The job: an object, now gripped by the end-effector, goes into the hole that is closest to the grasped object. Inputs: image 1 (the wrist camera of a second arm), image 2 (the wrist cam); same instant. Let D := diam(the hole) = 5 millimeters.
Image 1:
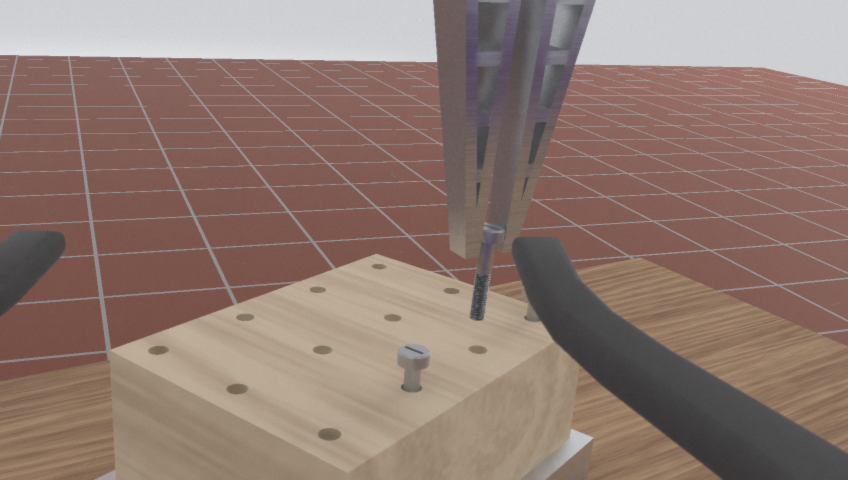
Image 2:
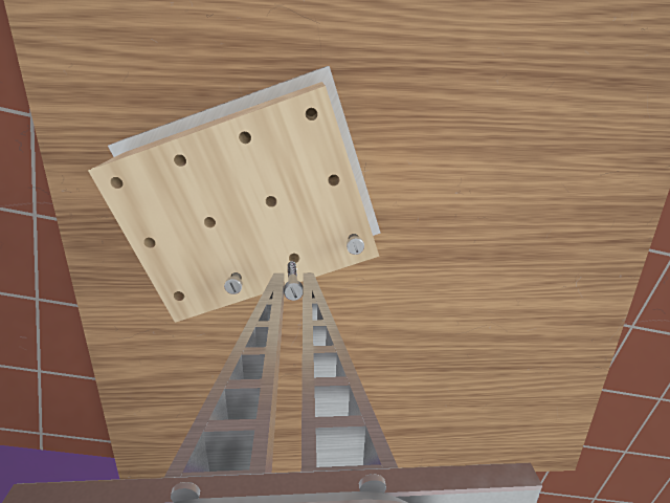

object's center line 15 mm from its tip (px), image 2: (292, 281)
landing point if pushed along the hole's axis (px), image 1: (473, 349)
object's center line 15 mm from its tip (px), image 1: (484, 263)
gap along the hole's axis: 9 mm
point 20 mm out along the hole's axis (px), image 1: (484, 277)
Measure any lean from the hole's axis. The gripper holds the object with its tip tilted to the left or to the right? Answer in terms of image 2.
The tip is tilted to the left.
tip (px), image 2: (291, 265)
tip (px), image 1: (476, 318)
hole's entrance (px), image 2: (294, 258)
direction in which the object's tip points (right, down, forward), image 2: [-0.12, -0.40, 0.91]
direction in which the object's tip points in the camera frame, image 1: [-0.12, 0.95, 0.29]
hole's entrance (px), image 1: (477, 349)
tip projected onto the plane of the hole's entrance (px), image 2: (292, 257)
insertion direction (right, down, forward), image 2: [-0.06, -0.40, 0.91]
